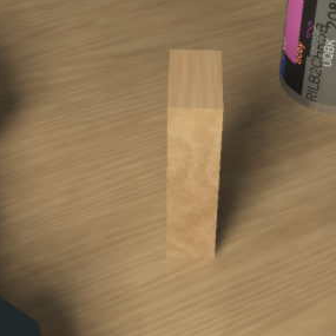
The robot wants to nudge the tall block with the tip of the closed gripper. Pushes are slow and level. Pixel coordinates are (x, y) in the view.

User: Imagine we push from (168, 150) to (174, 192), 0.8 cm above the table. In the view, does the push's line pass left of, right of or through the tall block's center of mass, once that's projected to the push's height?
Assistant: Left of it

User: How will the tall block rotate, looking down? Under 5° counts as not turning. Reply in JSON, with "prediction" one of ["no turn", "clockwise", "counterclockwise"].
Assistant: {"prediction": "counterclockwise"}
